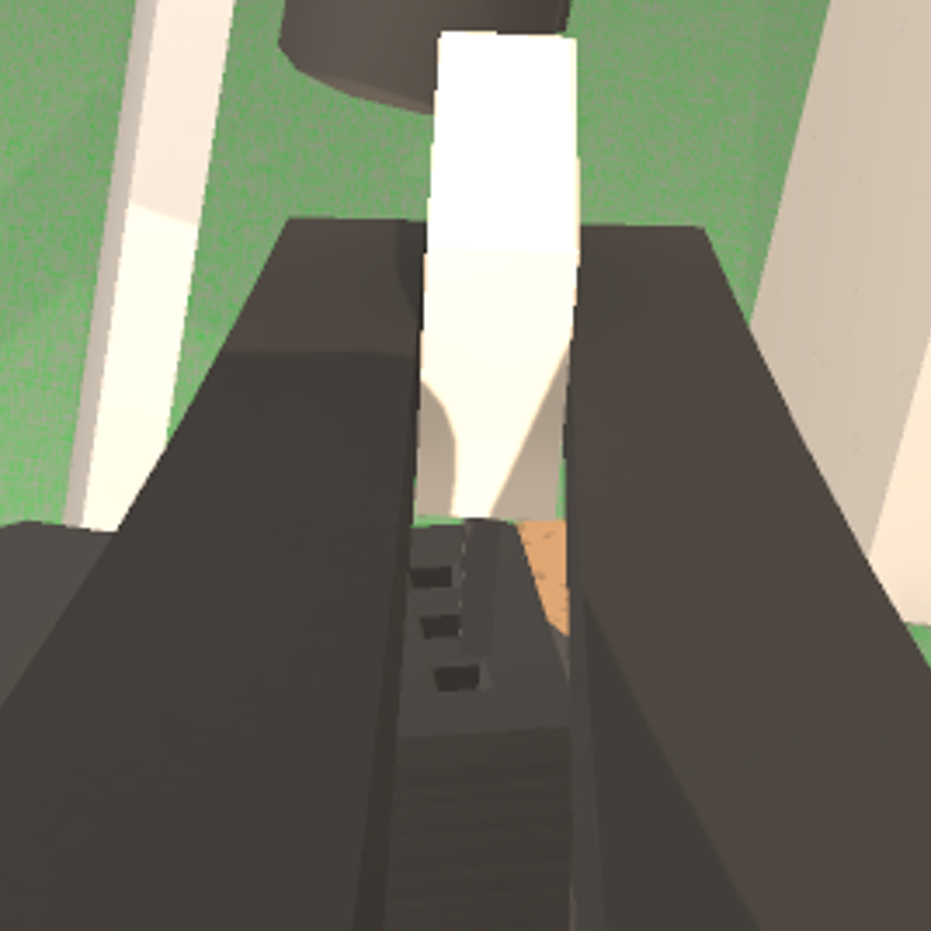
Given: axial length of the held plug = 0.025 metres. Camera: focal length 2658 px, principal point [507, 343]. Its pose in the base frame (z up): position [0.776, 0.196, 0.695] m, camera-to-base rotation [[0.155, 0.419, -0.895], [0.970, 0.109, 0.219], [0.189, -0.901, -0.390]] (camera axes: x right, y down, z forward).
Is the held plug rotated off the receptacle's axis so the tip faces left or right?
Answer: left

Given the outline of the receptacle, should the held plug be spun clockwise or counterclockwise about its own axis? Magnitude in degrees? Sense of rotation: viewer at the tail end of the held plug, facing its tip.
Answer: counterclockwise, 9°

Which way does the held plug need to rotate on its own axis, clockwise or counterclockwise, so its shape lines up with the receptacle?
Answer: counterclockwise

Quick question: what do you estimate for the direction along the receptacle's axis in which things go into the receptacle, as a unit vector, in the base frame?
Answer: [0.00, 0.17, -0.99]

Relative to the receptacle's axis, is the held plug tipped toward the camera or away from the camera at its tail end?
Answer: toward

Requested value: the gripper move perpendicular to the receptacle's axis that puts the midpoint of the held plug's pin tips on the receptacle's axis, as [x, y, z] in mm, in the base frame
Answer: [-7.7, -0.4, -0.1]

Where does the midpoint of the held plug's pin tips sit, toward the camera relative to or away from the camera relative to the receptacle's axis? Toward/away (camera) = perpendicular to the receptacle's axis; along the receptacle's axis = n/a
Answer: toward

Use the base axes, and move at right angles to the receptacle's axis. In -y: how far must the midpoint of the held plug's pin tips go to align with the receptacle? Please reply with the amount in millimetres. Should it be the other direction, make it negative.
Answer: 0
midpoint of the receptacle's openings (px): [445, 622]
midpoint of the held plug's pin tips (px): [477, 569]
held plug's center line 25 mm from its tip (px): [505, 135]
